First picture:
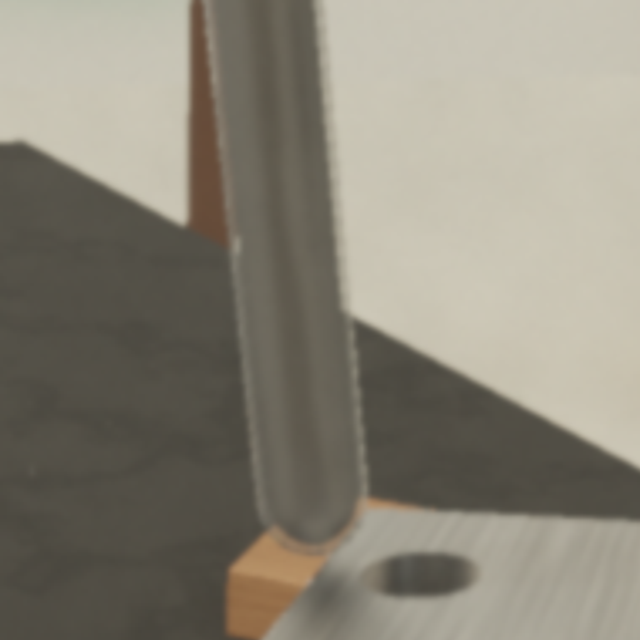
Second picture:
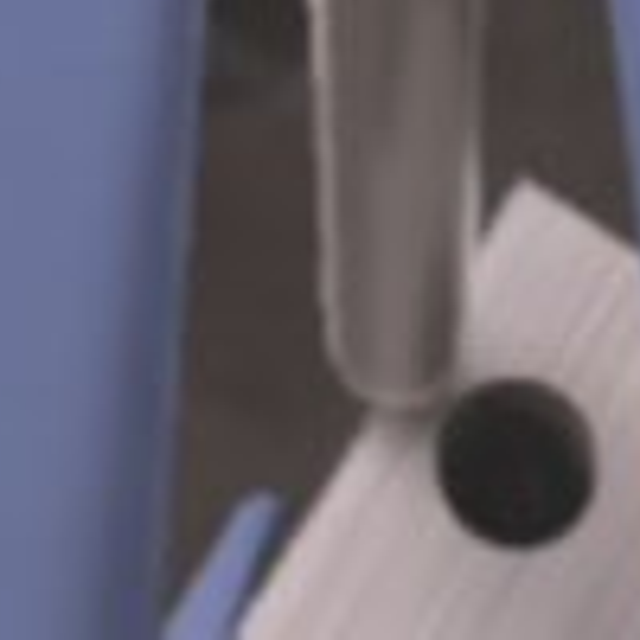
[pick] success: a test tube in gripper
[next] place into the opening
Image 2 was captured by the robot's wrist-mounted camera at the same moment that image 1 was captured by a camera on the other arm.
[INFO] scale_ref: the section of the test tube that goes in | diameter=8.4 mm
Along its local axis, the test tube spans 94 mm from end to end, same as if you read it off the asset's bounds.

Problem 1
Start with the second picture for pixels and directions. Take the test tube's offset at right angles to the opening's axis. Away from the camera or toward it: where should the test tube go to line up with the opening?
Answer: Toward it
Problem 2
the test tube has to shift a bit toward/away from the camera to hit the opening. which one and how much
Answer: toward, 5.1 mm
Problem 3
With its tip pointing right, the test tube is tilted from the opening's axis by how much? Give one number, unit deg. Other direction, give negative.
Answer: -0.4
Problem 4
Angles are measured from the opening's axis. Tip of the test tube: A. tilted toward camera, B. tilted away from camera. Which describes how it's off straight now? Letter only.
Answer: A
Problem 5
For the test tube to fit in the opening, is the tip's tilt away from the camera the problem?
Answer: No
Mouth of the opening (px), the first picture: (421, 574)
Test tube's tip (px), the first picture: (317, 553)
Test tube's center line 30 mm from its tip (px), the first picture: (278, 150)
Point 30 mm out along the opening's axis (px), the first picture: (404, 170)
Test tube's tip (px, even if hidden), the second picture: (399, 359)
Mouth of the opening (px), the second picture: (516, 462)
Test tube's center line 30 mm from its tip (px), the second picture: (397, 95)
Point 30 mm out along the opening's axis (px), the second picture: (526, 294)
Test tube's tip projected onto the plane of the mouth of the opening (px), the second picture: (400, 364)
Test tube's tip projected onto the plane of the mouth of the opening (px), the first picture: (318, 564)
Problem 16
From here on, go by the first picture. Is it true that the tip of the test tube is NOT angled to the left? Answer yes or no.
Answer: yes
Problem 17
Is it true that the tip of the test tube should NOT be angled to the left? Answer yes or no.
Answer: no
